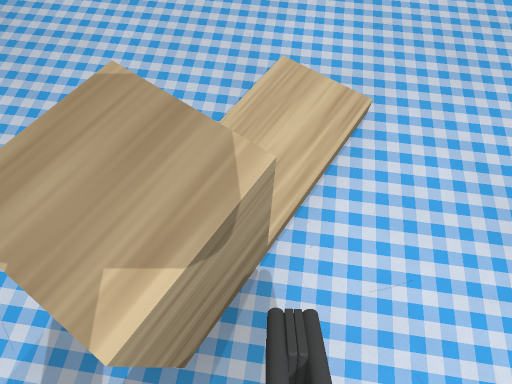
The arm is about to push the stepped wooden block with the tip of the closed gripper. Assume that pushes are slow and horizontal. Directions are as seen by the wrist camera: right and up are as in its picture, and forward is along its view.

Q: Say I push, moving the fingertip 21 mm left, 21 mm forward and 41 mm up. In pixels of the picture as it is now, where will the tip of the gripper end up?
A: [225, 190]

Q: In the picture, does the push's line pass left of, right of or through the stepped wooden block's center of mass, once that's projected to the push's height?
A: Right of it

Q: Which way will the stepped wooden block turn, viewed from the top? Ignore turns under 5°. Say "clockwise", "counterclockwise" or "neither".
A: counterclockwise
